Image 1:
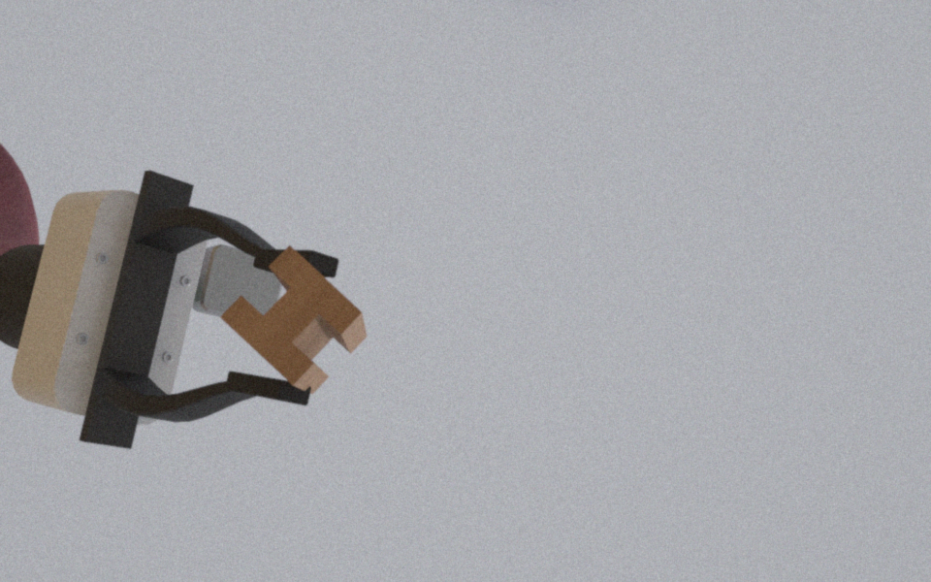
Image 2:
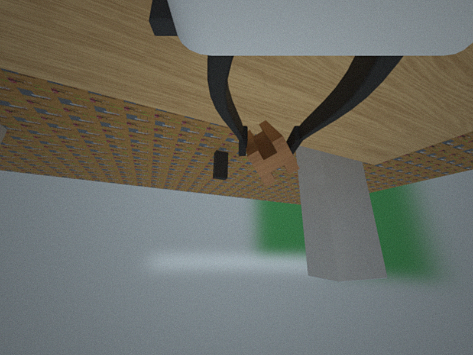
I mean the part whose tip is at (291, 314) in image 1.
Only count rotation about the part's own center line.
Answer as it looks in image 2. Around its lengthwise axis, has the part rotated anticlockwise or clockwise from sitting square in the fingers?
anticlockwise

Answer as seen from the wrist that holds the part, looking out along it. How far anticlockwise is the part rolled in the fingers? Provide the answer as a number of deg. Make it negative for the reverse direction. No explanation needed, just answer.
31

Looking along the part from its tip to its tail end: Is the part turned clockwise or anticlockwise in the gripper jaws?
clockwise

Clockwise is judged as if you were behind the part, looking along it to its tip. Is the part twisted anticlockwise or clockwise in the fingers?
anticlockwise
